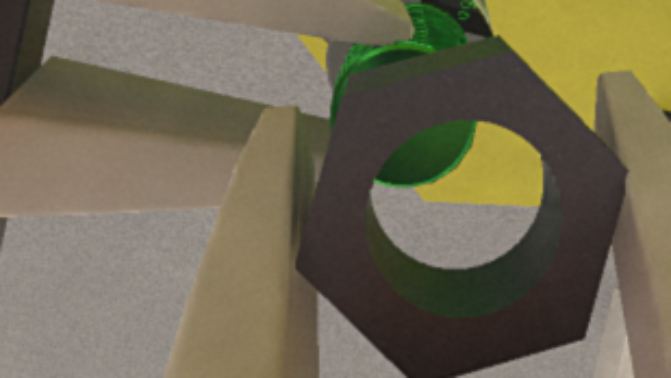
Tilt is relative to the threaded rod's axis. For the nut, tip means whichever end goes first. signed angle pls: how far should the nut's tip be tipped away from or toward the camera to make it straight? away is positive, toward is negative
-4°
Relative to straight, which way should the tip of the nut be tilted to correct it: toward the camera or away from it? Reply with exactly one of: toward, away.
toward
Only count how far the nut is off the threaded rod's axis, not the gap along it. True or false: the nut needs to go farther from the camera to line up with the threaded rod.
False
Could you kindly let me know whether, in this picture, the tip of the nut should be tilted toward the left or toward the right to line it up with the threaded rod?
The tip should be tilted toward the right.
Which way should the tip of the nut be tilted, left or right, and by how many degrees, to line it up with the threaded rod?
Right, 2 degrees
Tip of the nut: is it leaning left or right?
Left.
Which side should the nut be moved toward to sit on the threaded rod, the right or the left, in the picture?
left
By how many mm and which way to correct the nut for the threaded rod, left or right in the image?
7.2 mm left
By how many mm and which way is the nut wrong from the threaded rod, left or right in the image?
7.2 mm right
